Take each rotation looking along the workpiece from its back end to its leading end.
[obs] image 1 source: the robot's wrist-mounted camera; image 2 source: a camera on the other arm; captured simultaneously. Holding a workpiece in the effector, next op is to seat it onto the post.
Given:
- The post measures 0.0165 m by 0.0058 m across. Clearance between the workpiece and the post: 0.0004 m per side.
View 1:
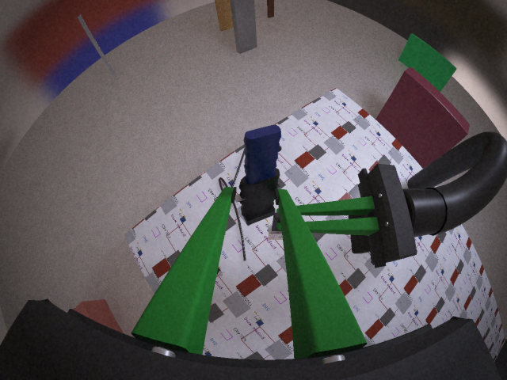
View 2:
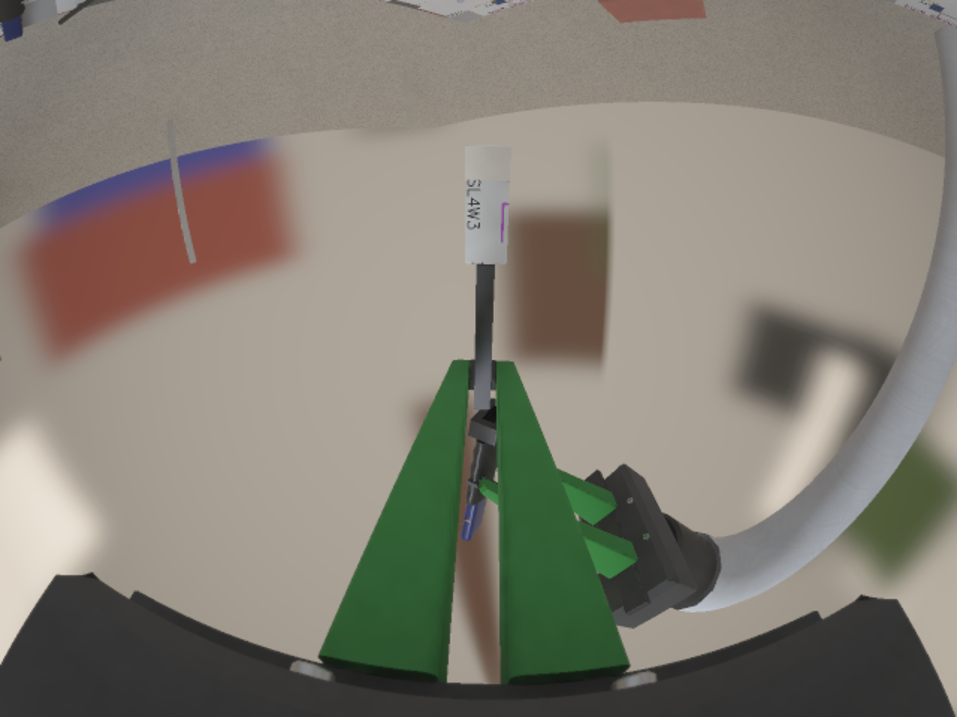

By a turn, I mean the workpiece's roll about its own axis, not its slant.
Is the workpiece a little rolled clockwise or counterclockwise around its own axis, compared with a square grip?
Counterclockwise
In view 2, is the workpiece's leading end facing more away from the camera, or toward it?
Toward
